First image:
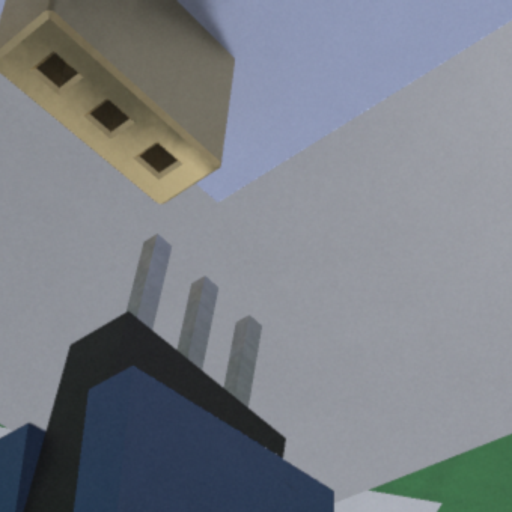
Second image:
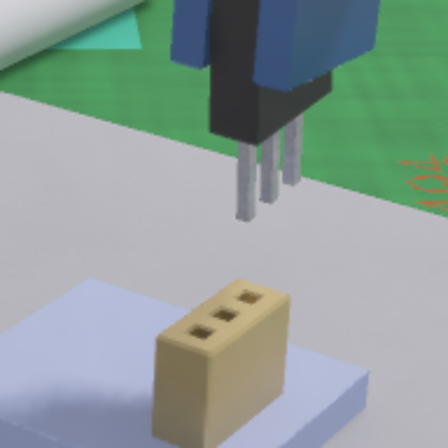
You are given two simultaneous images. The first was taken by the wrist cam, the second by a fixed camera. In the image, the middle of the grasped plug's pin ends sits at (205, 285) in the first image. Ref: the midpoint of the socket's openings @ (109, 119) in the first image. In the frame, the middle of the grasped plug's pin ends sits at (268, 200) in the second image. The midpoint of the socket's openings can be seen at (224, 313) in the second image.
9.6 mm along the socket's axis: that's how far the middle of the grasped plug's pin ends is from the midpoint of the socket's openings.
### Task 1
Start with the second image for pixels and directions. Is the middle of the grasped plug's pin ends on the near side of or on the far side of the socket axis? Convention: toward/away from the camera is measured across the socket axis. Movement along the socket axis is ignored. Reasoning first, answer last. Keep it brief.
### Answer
The second image: tip at (268, 200), socket at (224, 313)
The first image: tip at (205, 285), socket at (109, 119)
Let g be the gap along the axis, d the offset away from the second image's camera, and s the offset to the right in the second image
s ≈ 4.1 mm
In the second image it looks 13.0 mm out along the axis: 0.88 g + 0.47 d = 13.0
In the first image it looks 9.5 mm across the axis (right is positive): 1.0 d - 0.06 s = 9.5
Solving: g = 9.6 mm, d = 9.7 mm
Final answer: far side

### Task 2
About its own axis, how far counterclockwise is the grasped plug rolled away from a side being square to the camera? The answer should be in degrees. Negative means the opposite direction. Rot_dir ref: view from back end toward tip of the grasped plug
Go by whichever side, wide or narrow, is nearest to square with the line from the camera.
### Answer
-29

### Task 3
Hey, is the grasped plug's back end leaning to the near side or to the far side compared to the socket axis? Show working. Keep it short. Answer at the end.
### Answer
If it were straight, the grasped plug would be seen about 66° from end-on
It's seen about 62° from end-on
Its back end leans 66 - 62 = 4° to the near side, so its tip points to the far side
Final answer: near side
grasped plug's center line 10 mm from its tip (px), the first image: (184, 383)
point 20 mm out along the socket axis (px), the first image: (68, 321)
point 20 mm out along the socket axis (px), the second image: (234, 146)
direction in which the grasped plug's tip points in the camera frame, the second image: [0.01, 0.85, 0.52]
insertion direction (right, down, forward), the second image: [-0.03, 0.88, 0.47]
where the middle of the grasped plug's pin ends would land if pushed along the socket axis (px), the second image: (263, 276)
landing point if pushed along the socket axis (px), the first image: (217, 196)
